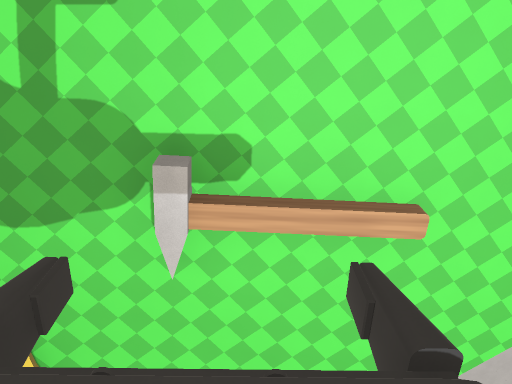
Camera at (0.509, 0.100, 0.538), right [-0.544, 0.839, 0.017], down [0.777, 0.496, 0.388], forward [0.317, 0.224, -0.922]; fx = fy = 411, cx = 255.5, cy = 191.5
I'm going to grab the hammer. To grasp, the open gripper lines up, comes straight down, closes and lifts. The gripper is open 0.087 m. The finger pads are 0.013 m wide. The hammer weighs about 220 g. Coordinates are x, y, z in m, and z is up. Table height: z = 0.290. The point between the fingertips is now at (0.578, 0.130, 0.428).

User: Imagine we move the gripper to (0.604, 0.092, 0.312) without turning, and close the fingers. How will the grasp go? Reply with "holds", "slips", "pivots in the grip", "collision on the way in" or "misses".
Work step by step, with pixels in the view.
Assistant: Open fingertips: (71, 160) and (223, 163)
Their height above the table: 0.022 m
Way in: clear.
Between the pads: nothing. They close 0.002 m short of it.
Answer: misses

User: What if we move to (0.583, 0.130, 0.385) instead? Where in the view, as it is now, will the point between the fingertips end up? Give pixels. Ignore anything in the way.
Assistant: (213, 224)

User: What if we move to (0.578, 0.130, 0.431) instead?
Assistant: (210, 283)

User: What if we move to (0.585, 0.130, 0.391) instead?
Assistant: (210, 235)
